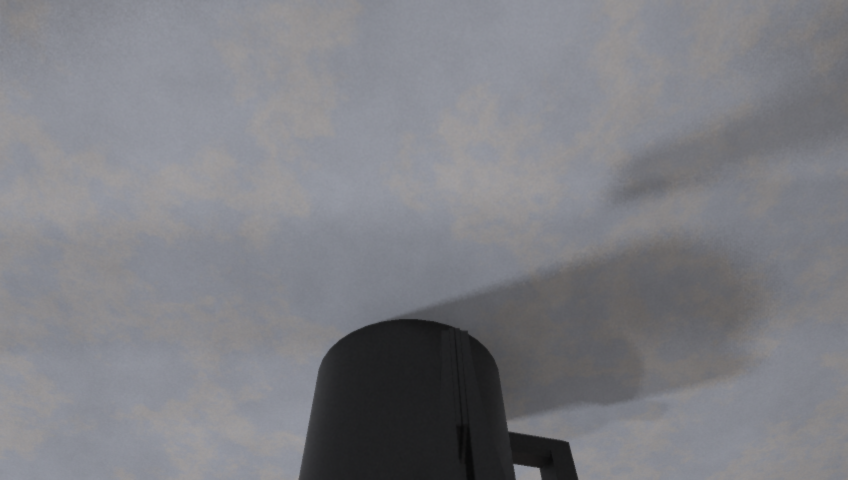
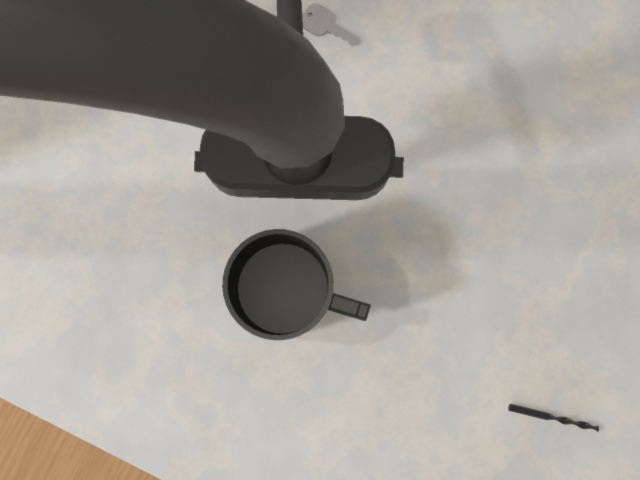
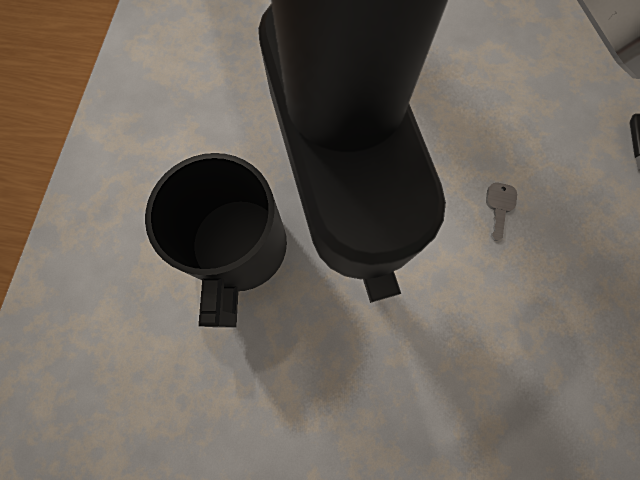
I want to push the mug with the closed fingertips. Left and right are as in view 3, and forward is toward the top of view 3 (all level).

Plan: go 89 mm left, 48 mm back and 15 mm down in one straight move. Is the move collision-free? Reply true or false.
false
